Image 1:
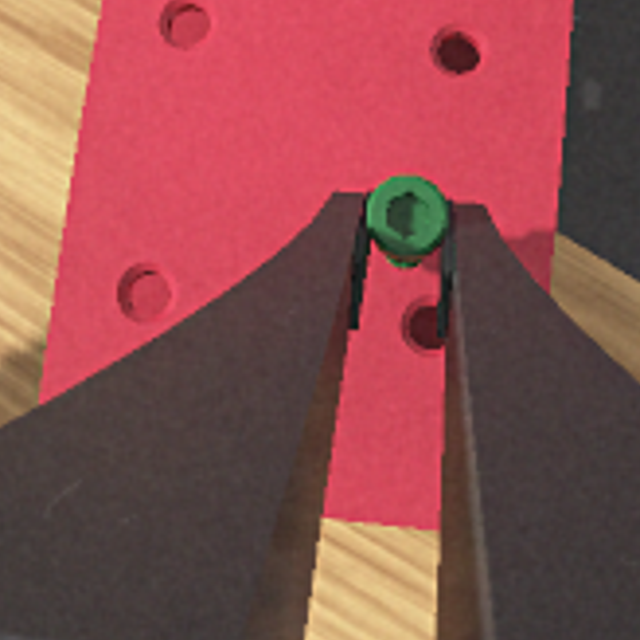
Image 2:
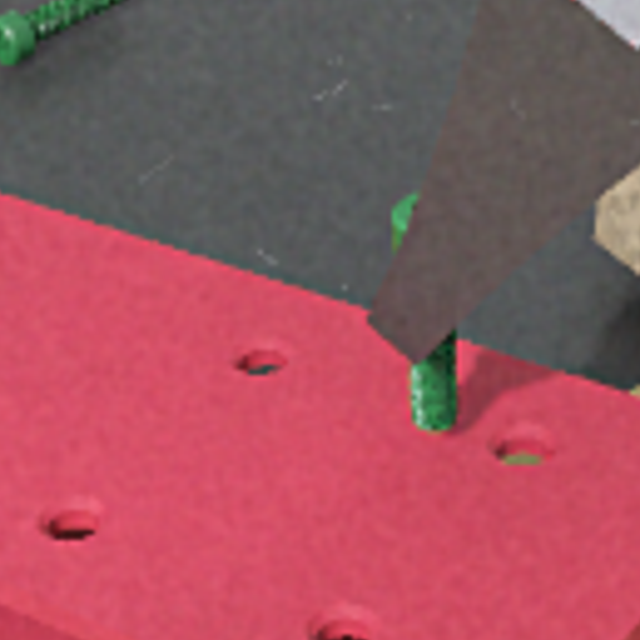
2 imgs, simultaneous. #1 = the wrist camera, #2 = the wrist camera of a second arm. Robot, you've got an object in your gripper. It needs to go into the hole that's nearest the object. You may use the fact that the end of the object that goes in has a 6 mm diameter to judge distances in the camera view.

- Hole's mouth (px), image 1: (432, 326)
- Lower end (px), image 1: (405, 248)
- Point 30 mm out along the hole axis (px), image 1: (448, 301)
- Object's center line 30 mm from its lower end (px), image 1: (407, 215)
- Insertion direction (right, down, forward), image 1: [-0.01, 0.15, 0.99]
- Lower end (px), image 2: (434, 418)
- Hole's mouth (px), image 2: (522, 444)
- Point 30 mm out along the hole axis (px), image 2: (519, 238)
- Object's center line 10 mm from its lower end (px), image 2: (433, 354)
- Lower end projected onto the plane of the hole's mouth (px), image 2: (435, 441)
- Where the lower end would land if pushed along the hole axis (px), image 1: (404, 252)
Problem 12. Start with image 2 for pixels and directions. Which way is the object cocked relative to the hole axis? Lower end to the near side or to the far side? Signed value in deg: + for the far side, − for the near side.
+3
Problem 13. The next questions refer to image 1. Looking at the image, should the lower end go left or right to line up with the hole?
Right
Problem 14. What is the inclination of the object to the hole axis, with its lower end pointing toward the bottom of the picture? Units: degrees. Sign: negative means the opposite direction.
-2
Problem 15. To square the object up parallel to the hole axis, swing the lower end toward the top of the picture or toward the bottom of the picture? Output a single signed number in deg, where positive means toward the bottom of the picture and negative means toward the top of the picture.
+2
